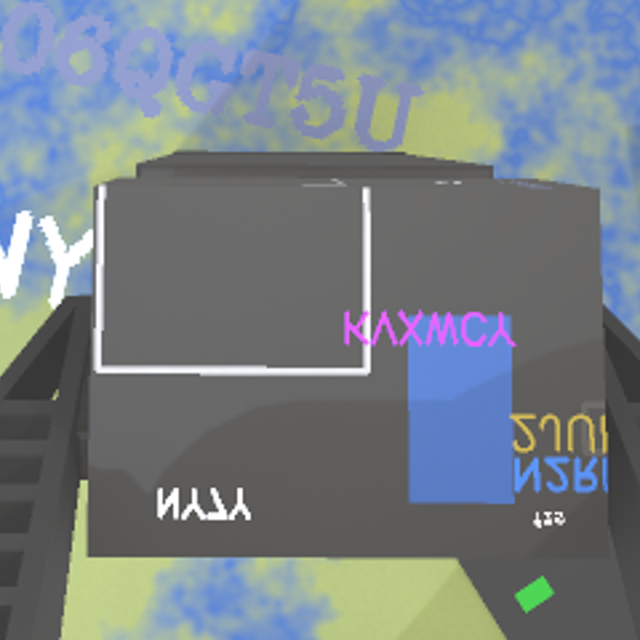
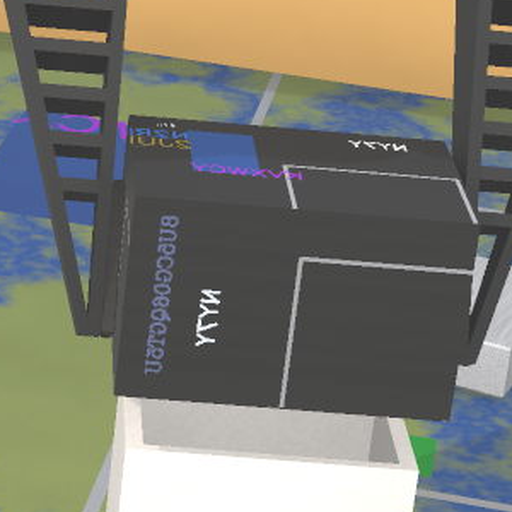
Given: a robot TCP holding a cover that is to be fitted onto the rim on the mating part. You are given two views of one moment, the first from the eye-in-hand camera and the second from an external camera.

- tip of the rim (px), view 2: [265, 415]
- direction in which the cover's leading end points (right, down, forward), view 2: [-0.09, 0.93, 0.35]

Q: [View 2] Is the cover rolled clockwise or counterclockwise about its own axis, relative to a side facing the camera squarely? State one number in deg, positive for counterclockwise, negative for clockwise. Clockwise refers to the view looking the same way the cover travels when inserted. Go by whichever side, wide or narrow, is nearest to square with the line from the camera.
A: 8

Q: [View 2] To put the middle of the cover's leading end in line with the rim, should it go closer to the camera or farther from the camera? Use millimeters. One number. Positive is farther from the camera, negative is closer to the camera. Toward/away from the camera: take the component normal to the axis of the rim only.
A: 0.0

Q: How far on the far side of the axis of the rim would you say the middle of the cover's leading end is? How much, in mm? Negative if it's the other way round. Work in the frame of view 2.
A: 0.0
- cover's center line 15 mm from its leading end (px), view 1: [339, 351]
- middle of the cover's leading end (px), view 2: [272, 359]
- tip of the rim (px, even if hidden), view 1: [326, 319]
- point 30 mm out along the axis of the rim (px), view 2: [294, 187]
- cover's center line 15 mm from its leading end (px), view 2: [287, 245]
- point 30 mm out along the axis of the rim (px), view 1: [345, 364]
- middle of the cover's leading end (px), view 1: [330, 328]
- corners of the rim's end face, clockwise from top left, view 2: [121, 364], [393, 385], [418, 470], [125, 448]
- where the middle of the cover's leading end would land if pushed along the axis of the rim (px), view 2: [265, 415]
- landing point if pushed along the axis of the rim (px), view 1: [326, 319]
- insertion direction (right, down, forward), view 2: [-0.09, 0.93, 0.35]

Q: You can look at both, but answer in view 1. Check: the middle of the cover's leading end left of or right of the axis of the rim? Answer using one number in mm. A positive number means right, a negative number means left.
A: 0.0
